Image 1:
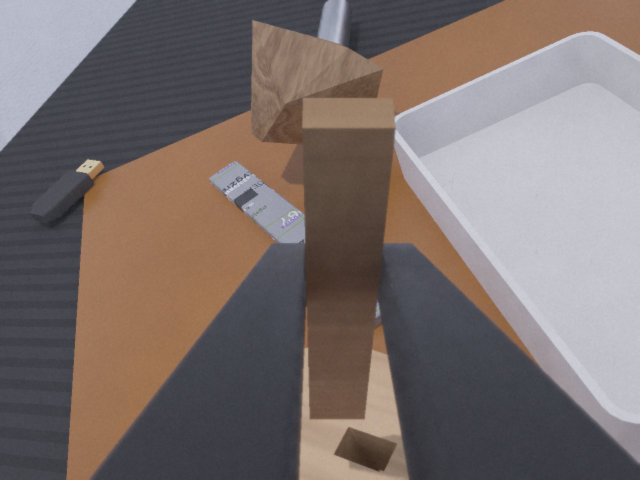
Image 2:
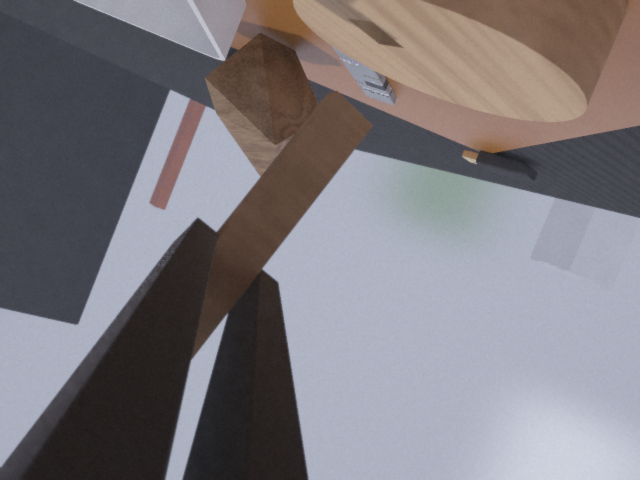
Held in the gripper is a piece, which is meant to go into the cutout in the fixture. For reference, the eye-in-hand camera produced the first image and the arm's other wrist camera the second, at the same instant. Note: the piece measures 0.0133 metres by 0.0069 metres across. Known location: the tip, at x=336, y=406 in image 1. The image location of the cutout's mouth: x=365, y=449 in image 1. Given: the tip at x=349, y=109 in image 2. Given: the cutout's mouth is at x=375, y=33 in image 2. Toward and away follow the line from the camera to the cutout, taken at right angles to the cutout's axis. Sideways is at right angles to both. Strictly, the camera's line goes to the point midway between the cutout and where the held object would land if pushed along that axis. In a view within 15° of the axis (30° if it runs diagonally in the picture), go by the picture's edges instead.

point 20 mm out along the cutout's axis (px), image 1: x=342, y=407
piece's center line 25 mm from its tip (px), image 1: x=339, y=351
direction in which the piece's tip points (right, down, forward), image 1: [0.00, 0.66, 0.75]
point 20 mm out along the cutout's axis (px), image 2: x=346, y=106
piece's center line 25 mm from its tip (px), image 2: x=291, y=183
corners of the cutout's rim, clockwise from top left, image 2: x=346, y=18, x=372, y=21, x=404, y=48, x=379, y=44
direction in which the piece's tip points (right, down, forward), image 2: [0.60, -0.78, 0.17]
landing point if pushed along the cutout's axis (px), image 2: x=379, y=36
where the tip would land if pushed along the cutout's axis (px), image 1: x=360, y=448

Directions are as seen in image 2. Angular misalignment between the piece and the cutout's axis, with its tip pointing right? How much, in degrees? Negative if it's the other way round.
16

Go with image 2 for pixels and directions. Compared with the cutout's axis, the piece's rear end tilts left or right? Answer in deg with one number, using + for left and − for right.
16

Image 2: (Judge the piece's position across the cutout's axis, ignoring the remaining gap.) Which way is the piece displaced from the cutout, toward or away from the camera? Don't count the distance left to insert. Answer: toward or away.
away

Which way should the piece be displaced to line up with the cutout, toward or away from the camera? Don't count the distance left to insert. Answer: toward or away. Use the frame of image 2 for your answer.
toward

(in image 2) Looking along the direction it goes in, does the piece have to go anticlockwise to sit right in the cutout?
No

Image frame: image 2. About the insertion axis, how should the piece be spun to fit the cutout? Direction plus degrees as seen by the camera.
CW 29°

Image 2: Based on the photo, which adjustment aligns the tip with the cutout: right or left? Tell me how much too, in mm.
1.1 mm left

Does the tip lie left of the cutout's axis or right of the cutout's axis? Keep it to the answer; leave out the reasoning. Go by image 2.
right

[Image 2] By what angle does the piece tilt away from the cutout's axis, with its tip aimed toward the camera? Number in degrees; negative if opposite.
-12
